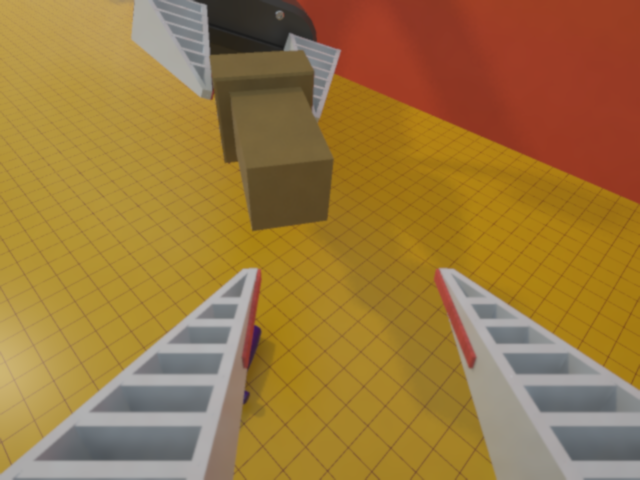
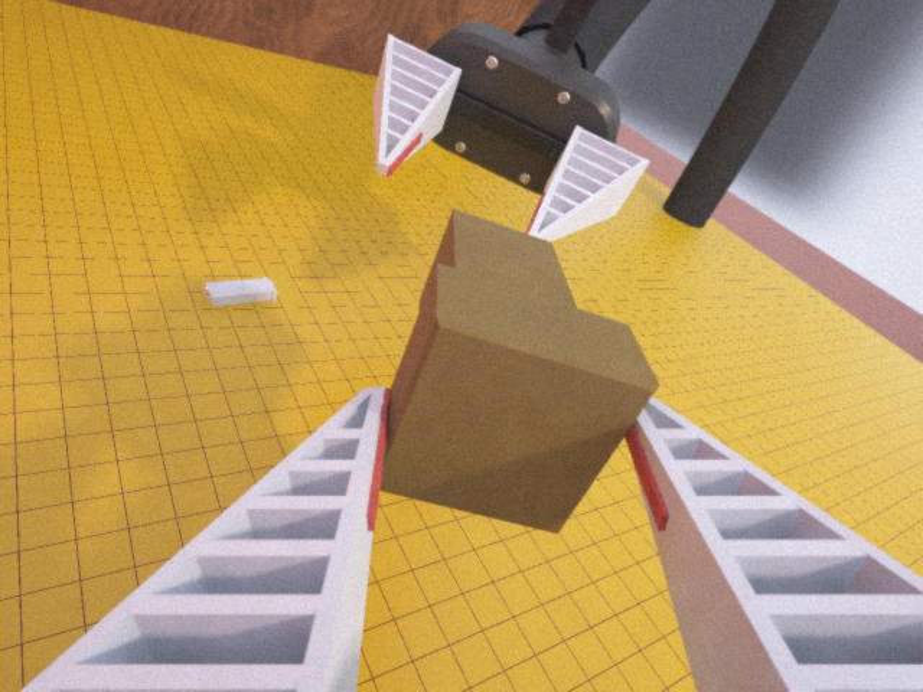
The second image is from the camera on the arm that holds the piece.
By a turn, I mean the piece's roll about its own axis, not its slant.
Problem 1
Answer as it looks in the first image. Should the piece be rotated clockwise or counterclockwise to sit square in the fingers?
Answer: Clockwise

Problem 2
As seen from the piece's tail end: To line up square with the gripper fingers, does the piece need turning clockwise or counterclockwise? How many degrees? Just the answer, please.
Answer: Counterclockwise, 20°

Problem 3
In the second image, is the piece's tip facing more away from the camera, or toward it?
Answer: Away

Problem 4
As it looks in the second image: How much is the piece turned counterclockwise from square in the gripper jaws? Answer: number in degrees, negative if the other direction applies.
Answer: -20

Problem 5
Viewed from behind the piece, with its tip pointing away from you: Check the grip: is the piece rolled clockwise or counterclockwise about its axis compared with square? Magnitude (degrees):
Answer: Clockwise, 20°
